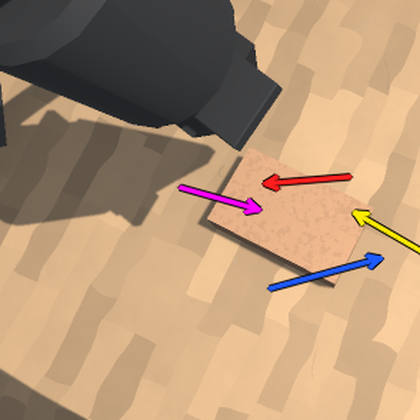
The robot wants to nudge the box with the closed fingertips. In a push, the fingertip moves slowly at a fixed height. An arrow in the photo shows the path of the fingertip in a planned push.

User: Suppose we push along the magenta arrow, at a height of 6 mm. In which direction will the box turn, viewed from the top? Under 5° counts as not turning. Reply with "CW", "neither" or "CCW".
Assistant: neither
